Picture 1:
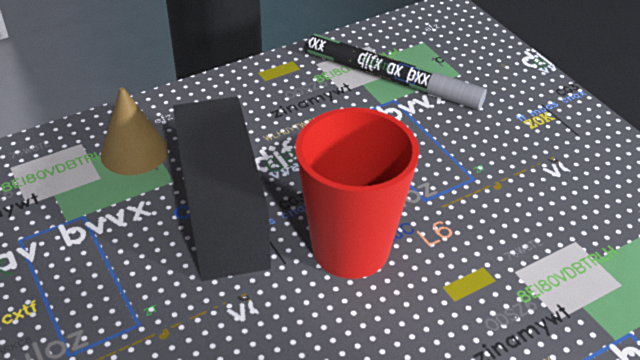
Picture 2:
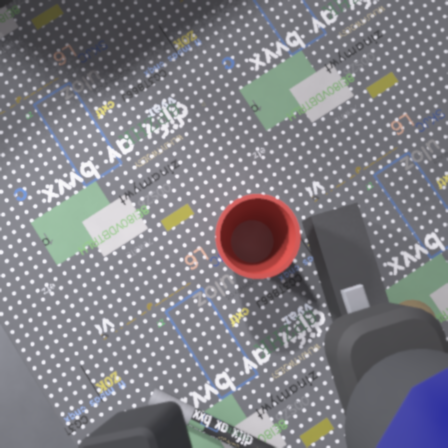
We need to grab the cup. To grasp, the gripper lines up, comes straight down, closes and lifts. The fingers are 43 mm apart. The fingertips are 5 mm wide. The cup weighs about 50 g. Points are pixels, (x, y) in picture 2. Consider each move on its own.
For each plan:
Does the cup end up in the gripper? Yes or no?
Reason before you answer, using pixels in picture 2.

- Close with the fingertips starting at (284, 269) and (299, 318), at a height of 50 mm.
Way in: a finger hits the cup at (286, 267).
Answer: No

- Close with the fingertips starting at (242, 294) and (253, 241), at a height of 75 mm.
Way in: clear.
The fingers overlap it by 9 mm from their tips.
Width at the pads: 3 mm
Once gripped, the pads press on it head-on.
Weight: about 50 g
Center of mass: (254, 239), 31 mm horizontally from the middle of where it's gripped
The pads can hold that.
Answer: Yes

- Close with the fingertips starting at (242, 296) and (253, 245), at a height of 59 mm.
Way in: clear.
The fingers overlap it by 25 mm from their tips.
Width at the pads: 5 mm
Once gripped, the pads press on it head-on.
Weight: about 50 g
Center of mass: (254, 239), 30 mm horizontally from the middle of where it's gripped
The pads can hold that.
Answer: Yes
